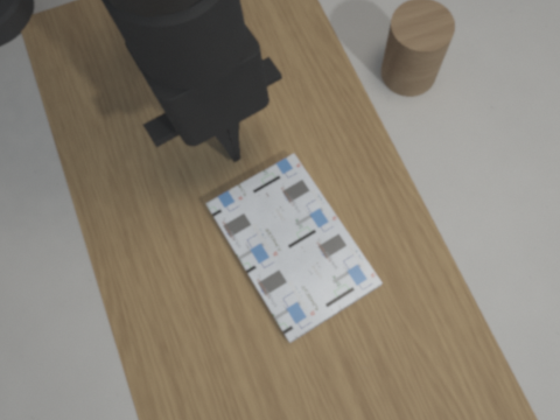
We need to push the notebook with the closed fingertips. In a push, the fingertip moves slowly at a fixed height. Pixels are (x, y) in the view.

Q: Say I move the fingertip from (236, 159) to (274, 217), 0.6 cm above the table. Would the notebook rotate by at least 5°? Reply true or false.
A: false
